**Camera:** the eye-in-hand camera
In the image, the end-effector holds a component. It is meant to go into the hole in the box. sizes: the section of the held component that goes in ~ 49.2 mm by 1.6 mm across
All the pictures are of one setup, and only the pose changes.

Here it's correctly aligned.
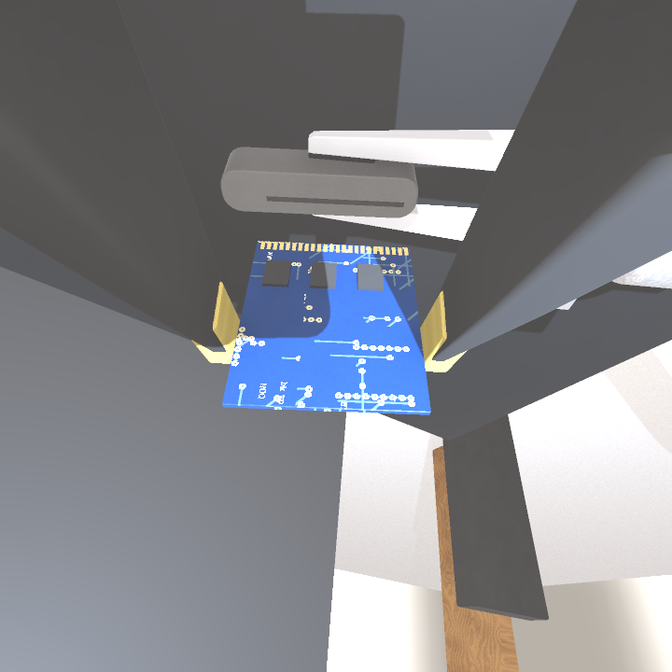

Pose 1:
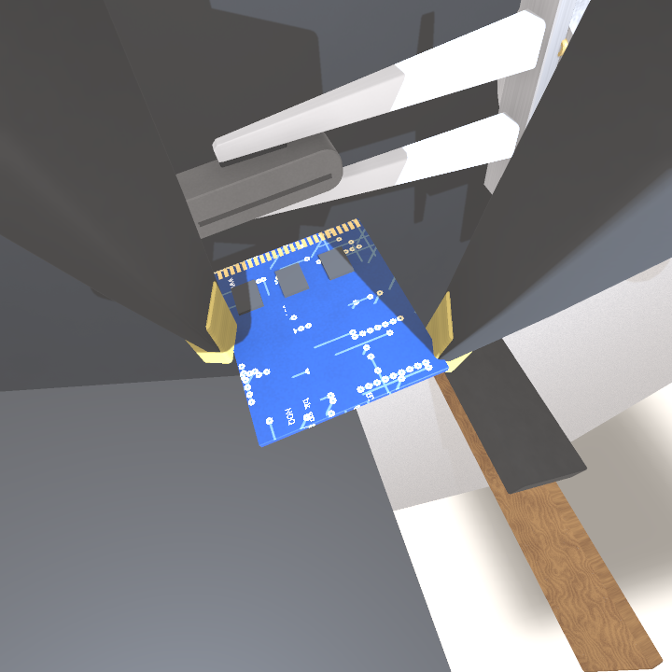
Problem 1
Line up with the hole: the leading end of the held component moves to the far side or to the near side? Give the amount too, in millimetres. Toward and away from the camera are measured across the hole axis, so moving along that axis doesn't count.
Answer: 0.0 mm
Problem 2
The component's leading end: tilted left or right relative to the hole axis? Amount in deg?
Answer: 0.3° right
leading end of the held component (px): (286, 246)
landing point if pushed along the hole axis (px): (266, 200)
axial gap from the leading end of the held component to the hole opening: 24.8 mm

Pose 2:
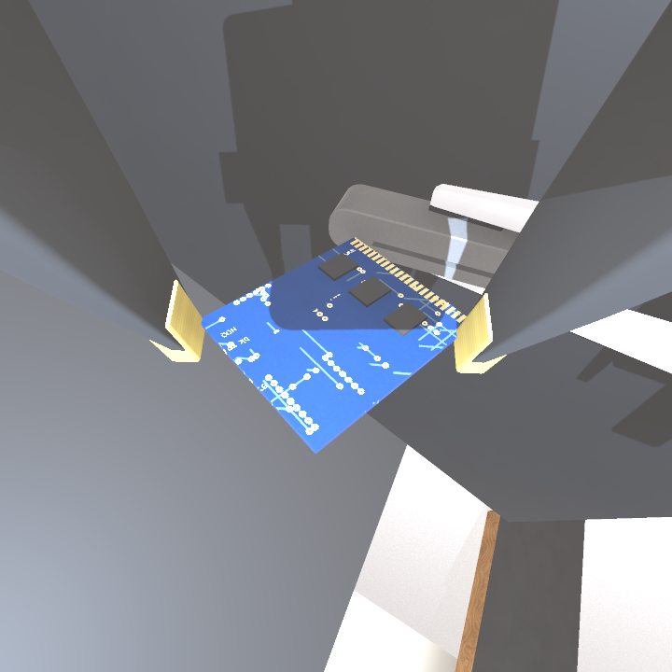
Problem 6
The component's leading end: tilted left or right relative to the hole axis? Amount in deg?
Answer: 27.1° right
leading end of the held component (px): (409, 277)
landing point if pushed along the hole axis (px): (418, 255)
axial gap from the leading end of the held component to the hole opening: 11.3 mm

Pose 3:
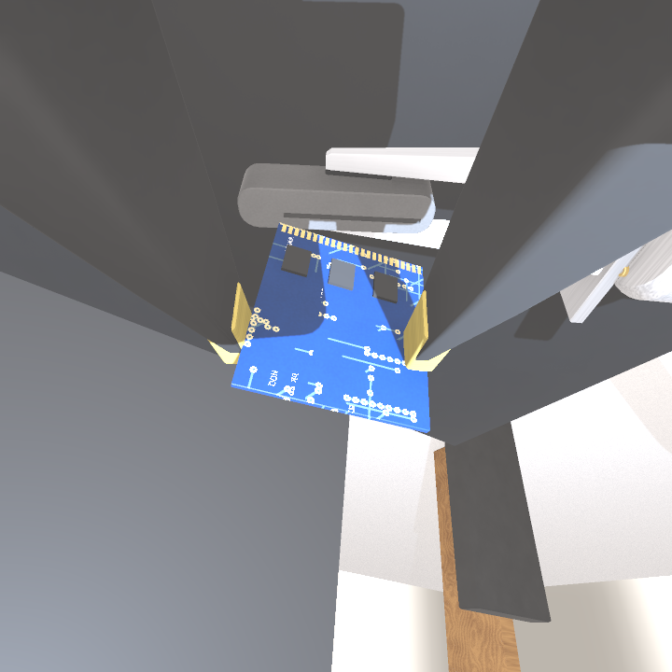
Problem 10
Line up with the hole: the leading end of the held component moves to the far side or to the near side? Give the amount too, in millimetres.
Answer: 3.3 mm to the far side
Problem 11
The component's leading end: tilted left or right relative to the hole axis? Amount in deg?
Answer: 4.3° right
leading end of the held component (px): (352, 246)
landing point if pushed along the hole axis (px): (352, 210)
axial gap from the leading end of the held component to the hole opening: 19.6 mm

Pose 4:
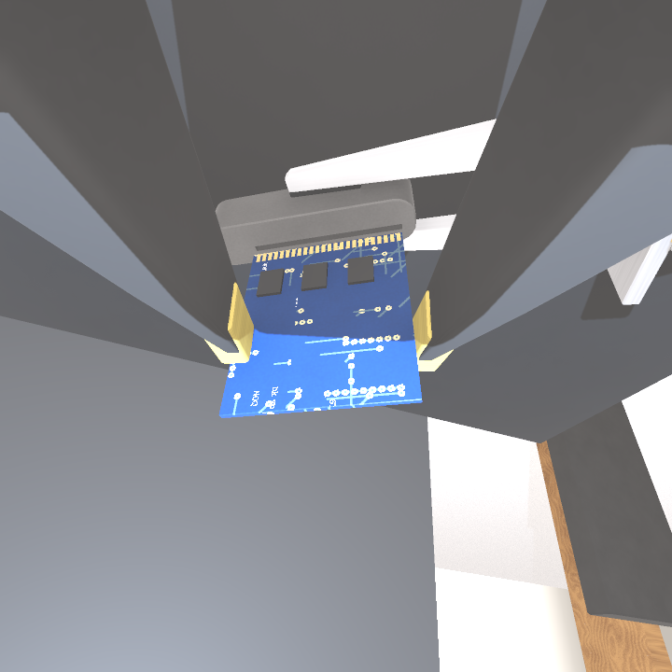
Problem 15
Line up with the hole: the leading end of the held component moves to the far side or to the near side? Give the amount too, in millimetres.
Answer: 0.0 mm
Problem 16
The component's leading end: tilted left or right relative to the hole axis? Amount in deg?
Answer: 0.2° left
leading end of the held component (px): (326, 245)
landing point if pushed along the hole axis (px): (326, 238)
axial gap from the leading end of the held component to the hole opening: 3.8 mm

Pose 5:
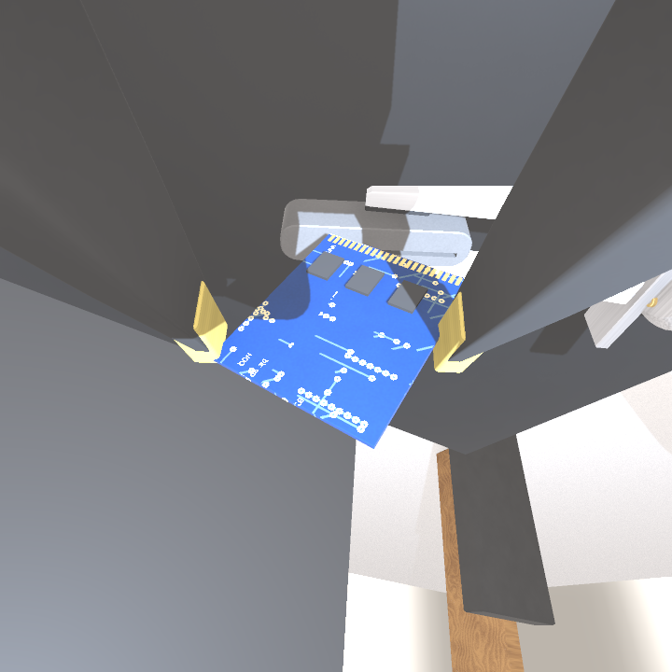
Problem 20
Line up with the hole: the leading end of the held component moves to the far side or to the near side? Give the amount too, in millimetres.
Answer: 14.6 mm to the far side
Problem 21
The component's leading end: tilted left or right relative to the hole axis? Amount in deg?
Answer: 30.4° right
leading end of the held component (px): (395, 256)
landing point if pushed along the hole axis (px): (392, 219)
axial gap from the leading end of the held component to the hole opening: 19.0 mm

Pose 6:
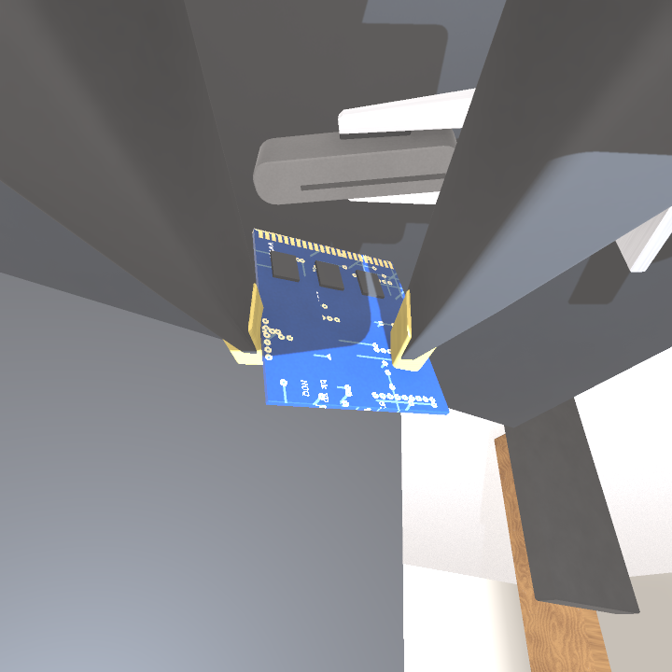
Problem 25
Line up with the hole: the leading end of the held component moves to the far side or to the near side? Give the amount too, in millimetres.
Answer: 8.6 mm to the near side
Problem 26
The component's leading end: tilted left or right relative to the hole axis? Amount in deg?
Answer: 11.3° left
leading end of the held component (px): (327, 247)
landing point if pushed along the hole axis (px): (329, 204)
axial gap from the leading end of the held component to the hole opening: 23.5 mm

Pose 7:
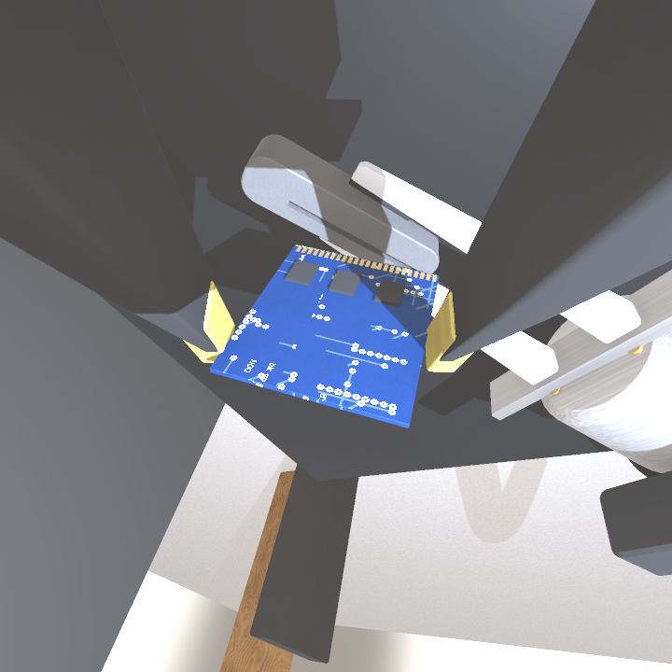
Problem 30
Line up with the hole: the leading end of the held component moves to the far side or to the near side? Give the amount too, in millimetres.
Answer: 4.7 mm to the near side
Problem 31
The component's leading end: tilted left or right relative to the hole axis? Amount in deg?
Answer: 8.6° right
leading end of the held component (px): (365, 261)
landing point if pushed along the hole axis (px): (366, 253)
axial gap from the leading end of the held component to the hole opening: 4.3 mm
